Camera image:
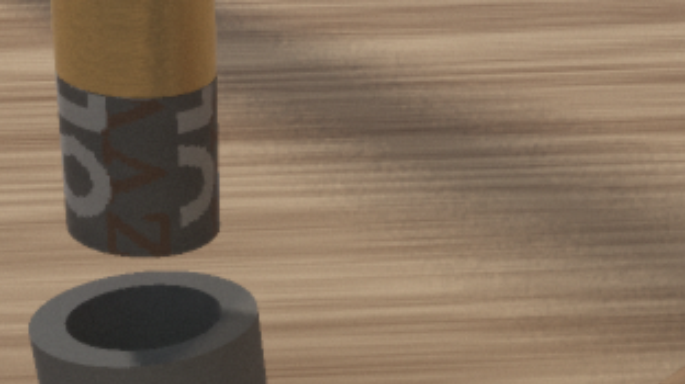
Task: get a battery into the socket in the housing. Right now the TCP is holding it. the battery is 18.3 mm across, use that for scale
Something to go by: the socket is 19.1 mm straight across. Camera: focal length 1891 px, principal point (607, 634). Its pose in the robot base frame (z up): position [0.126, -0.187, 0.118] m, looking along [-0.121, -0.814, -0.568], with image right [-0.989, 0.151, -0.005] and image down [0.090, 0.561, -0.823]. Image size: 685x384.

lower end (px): (144, 228)
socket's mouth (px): (144, 316)
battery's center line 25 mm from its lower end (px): (134, 24)
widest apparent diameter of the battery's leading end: 153 px
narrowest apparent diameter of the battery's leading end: 62 px
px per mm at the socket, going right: 8.2
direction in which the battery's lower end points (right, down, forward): [-0.10, 0.81, 0.58]
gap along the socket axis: 1.03 cm
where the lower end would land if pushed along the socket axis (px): (155, 305)
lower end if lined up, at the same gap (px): (131, 238)

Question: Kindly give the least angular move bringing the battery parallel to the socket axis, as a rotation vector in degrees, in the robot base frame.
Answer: [2, 6, 0]

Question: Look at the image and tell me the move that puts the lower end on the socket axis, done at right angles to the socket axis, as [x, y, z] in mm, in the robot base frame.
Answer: [1.3, 2.9, 0.0]

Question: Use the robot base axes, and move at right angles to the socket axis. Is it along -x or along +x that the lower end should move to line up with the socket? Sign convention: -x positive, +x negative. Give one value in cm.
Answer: -0.13

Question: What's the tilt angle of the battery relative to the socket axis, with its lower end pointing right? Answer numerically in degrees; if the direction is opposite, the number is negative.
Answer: -5.5

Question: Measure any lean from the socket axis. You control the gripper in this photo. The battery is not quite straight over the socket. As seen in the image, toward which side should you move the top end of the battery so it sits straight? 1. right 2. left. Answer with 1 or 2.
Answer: 2

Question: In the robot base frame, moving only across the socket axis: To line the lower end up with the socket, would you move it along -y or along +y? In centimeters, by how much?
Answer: +y, 0.29 cm

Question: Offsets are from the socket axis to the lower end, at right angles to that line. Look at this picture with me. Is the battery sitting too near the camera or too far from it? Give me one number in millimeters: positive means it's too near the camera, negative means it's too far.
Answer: -2.8 mm

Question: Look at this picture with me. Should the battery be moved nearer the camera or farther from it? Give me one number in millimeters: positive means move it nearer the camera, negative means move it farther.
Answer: +2.8 mm
